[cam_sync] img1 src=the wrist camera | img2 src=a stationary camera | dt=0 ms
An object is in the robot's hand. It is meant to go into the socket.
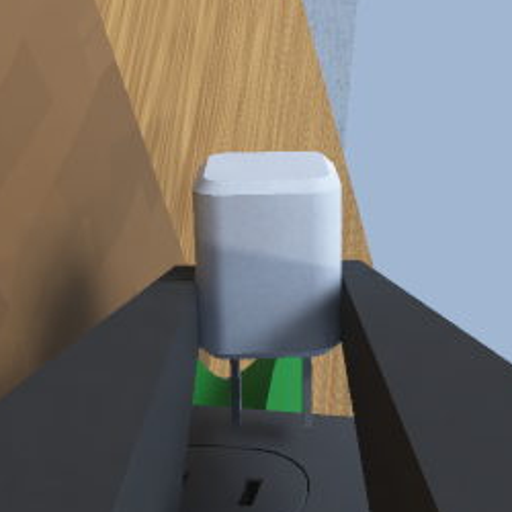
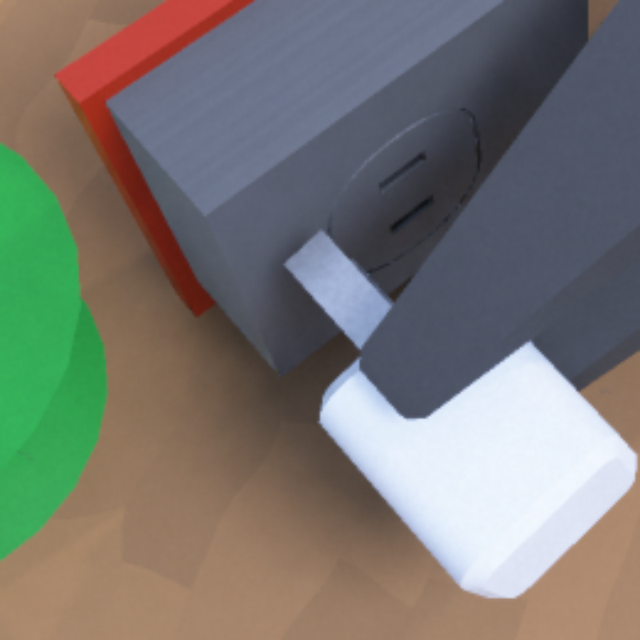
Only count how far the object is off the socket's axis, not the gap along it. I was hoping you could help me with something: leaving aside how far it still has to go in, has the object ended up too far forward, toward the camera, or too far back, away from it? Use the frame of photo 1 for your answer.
back

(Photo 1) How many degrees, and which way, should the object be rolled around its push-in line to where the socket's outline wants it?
13.1° clockwise.

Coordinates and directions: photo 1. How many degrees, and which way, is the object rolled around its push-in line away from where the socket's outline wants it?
13.1° counterclockwise.

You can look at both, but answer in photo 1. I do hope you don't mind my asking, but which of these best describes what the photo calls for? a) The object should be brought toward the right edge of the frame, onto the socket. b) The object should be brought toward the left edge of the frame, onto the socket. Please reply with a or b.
b
